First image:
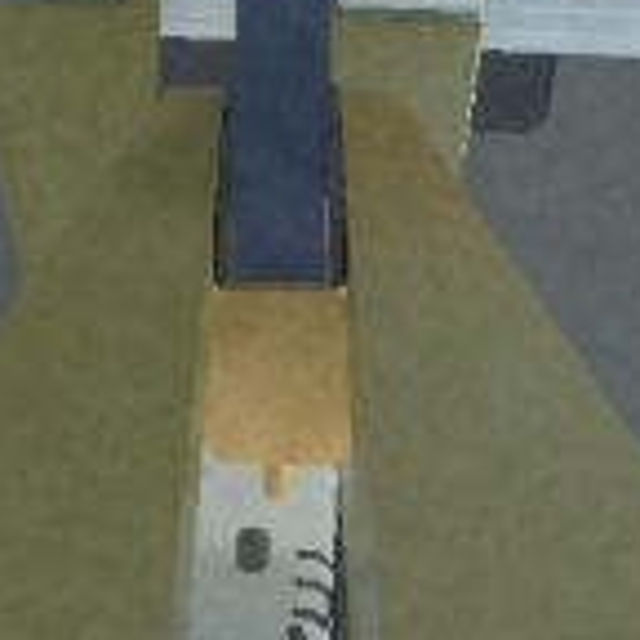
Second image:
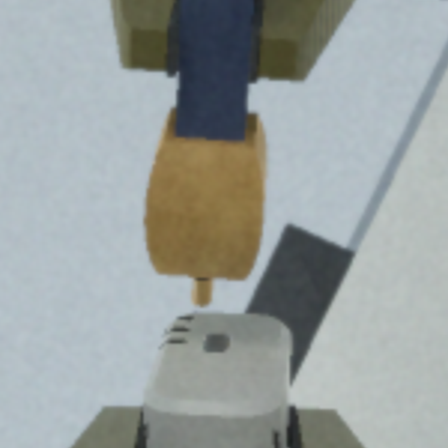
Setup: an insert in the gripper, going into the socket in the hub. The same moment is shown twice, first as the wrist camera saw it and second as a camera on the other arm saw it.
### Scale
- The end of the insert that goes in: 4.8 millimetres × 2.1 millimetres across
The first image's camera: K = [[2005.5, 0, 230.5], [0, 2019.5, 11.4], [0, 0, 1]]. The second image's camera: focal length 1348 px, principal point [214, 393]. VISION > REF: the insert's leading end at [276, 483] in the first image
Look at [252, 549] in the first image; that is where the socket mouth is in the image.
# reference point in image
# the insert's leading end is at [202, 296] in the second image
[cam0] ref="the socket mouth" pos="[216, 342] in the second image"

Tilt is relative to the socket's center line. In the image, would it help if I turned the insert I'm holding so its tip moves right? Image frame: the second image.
Yes

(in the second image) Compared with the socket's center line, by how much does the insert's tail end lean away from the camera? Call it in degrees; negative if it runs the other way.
-6

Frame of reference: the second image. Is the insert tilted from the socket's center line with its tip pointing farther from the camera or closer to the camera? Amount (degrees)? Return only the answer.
Farther, 6°

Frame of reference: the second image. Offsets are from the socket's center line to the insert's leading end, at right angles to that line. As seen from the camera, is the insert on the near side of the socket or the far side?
near

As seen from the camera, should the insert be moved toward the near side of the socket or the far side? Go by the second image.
far
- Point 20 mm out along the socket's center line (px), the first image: [270, 329]
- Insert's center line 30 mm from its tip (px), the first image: [281, 114]
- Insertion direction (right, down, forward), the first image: [-0.06, 0.91, 0.42]
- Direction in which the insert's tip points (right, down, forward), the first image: [0.00, 0.95, 0.32]
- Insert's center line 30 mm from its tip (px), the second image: [218, 10]
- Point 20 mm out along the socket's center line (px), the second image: [217, 159]
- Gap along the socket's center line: 5.6 mm
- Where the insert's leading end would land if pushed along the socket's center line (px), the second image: [202, 346]
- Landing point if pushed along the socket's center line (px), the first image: [271, 542]

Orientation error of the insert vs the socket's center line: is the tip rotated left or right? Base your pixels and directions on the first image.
Right

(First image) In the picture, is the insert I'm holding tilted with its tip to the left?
No
